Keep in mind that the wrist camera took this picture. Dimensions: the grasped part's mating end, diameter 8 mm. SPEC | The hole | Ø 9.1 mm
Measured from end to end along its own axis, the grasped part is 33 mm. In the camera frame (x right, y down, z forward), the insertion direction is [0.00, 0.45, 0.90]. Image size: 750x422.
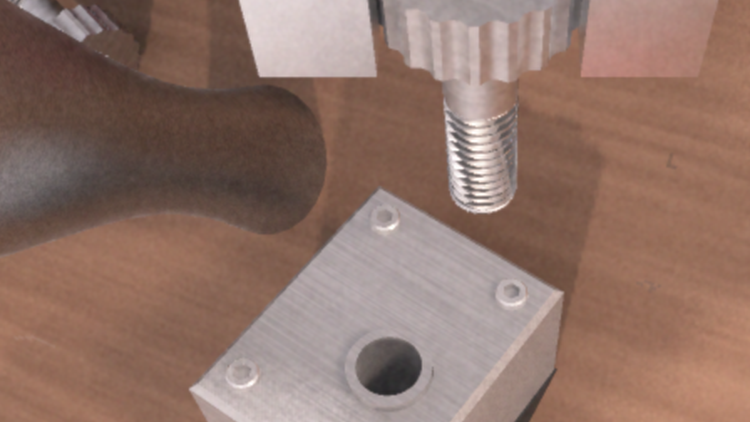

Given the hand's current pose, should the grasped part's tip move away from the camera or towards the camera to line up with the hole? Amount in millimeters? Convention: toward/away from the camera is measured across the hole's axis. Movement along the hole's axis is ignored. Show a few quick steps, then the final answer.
Tip at (482, 188), hole at (388, 365)
Gap along the axis ≈ 26.1 mm
Pushed straight in, it lands at (482, 307)
Its miss has a component of 51.2 px away from the camera
Scale that way ≈ 6.29 px/mm
Offset = 51.2 / 6.29 = 8.1 mm
So: 8.1 mm towards

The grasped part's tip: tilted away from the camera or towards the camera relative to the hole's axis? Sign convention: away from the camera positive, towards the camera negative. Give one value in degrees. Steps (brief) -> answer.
If it were straight, the grasped part would be seen about 38° from end-on
It's seen about 39° from end-on
Its rear end leans 39 - 38 = 1° away from the camera, so its tip points towards the camera
So: -1

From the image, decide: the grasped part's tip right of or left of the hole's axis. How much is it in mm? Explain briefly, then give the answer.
Tip at (482, 188), hole at (388, 365)
Gap along the axis ≈ 26.1 mm
Pushed straight in, it lands at (482, 307)
Its miss has a component of 98.3 px right
Scale that way ≈ 7.26 px/mm
Offset = 98.3 / 7.26 = 13.5 mm
So: 13.5 mm right
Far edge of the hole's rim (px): (387, 337)
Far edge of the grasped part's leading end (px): (479, 162)
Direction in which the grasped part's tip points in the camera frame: [0.02, 0.45, 0.89]
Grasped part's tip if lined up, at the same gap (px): (369, 255)
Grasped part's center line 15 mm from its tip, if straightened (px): (482, 96)
